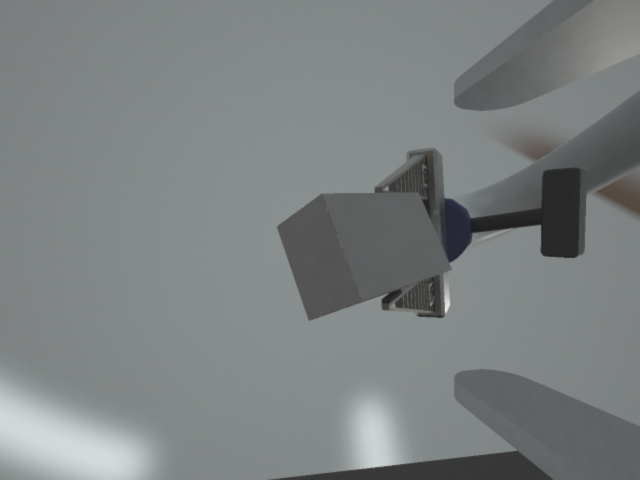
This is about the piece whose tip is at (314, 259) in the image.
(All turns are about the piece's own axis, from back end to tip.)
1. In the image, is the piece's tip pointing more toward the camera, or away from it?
toward

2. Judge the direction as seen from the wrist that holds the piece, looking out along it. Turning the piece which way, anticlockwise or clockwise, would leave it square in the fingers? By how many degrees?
22° anticlockwise

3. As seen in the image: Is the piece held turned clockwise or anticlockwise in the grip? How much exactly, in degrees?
22° anticlockwise

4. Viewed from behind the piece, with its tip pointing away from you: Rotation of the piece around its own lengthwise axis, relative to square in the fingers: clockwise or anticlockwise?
clockwise
